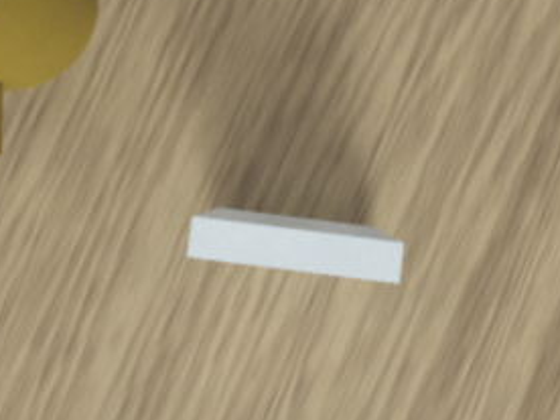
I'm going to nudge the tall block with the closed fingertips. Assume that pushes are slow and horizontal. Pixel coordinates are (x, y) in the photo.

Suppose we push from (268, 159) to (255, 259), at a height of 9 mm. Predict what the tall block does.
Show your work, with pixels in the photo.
In the photo, it goes mostly down.
The center of mass is at (295, 239). Projected to the push's height, it's at (295, 234).
The push's line passes left of the center of mass.
Pushing down, left of the center of mass, turns it counterclockwise.
Answer: It slides, and turns counterclockwise by about 25° (seen from above).
